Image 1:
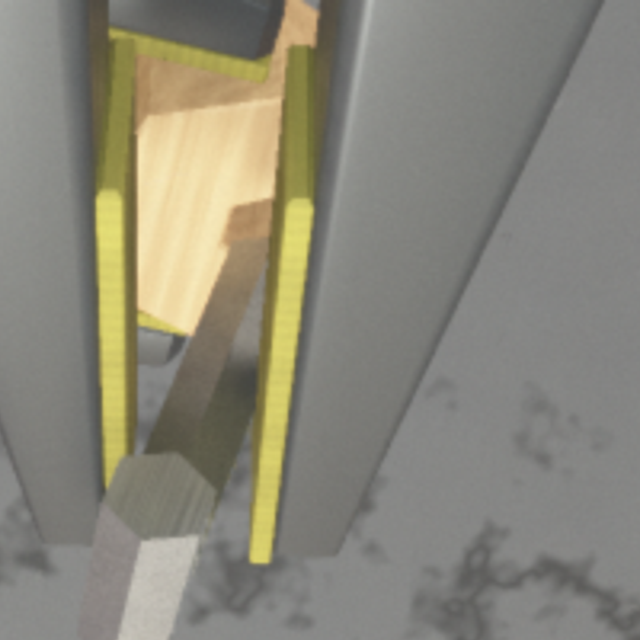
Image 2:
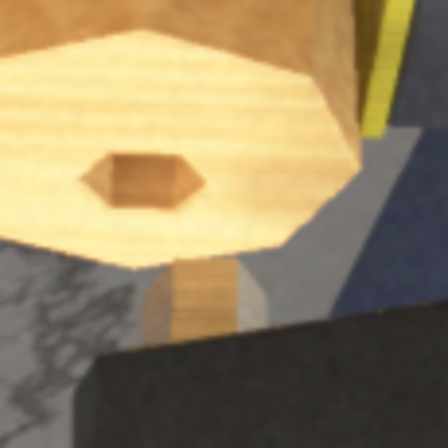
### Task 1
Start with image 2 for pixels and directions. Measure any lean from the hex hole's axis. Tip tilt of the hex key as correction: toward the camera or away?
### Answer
As correction, the tip should be tilted 16.0° toward the camera.
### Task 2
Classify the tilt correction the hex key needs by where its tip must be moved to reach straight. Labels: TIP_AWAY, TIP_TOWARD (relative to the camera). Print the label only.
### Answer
TIP_TOWARD
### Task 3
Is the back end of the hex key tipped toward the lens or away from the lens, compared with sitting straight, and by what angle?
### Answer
Toward the lens, 16.0°
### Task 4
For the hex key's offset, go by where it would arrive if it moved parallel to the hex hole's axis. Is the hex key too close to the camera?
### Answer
Yes.
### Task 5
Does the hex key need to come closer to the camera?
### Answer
No.
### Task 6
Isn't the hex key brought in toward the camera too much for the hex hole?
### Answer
Yes
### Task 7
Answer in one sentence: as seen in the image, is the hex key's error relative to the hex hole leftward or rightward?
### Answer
Its error is rightward.
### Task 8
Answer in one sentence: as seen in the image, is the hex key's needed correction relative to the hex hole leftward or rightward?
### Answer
Its needed correction is leftward.
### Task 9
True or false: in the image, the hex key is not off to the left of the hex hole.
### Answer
True
